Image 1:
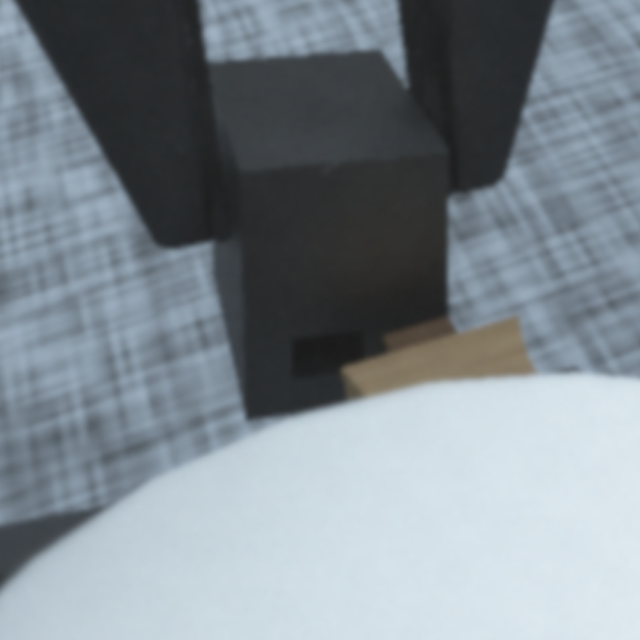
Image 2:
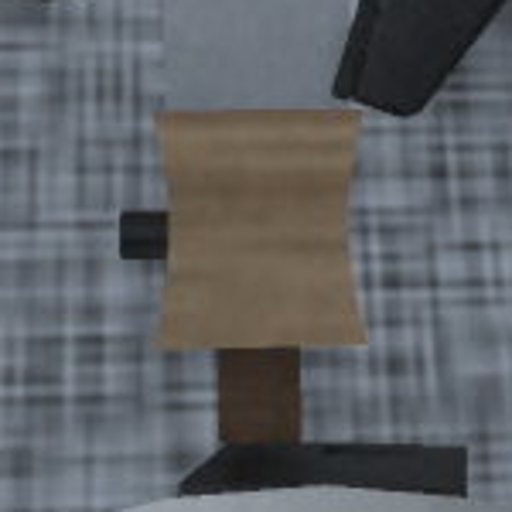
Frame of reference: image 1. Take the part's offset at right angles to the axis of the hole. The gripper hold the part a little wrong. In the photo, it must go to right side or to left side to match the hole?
Left side
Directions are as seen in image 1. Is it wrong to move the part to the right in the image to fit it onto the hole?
Yes
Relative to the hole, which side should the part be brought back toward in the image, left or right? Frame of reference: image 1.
Left
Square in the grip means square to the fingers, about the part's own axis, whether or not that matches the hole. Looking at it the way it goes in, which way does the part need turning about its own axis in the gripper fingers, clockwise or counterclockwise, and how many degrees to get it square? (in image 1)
9.7° clockwise
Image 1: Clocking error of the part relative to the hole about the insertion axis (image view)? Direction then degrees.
CCW 9.6 deg
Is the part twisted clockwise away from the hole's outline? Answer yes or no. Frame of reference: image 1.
No
